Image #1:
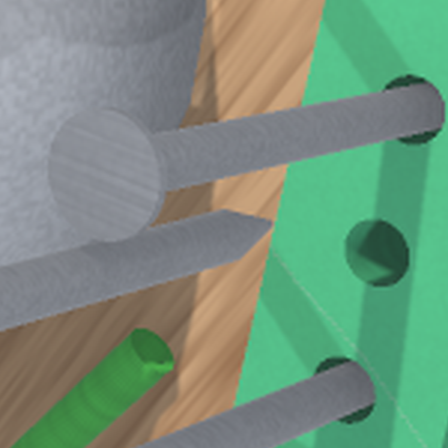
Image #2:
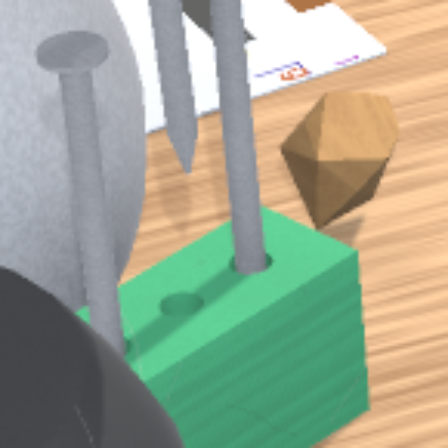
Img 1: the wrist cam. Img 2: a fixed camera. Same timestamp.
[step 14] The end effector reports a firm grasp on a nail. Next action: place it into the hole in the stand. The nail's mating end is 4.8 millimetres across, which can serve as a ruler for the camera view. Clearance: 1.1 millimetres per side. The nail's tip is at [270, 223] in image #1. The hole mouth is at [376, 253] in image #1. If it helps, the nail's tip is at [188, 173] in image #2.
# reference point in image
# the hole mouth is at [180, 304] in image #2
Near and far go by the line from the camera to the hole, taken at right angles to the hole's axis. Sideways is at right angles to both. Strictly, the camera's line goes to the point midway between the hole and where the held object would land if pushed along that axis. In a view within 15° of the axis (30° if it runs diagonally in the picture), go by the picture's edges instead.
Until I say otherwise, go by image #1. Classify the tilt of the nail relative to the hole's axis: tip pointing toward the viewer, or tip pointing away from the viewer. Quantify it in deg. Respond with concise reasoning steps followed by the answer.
If it were straight, the nail would be seen about 32° from end-on
It's seen about 33° from end-on
Its rear end leans 33 - 32 = 1° away from the viewer, so its tip points toward the viewer
Answer: 1° toward
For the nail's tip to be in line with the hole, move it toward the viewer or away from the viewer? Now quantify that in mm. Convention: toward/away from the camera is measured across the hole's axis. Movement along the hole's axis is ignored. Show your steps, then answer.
Image #1: tip at [270, 223], hole at [376, 253]
Image #2: tip at [188, 173], hole at [180, 304]
Let g be the gap along the axis, d the offset away from image #1's camera, and s the offset downward in image #1
s ≈ -5.6 mm
In image #1 it looks 7.9 mm out along the axis: 0.48 g + 0.87 d + 0.03 s = 7.9
In image #2 it looks 19.7 mm out along the axis: 0.84 g + 0.13 d - 0.53 s = 19.7
Solving: g = 20.2 mm, d = -1.9 mm
Answer: 1.9 mm away
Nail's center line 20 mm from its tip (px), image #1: [143, 258]
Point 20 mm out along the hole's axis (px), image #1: [273, 286]
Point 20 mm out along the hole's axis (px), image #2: [168, 194]
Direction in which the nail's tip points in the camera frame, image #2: [0.10, 0.75, 0.65]
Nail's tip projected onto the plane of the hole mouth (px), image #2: [200, 285]
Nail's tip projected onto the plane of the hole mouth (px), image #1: [374, 195]
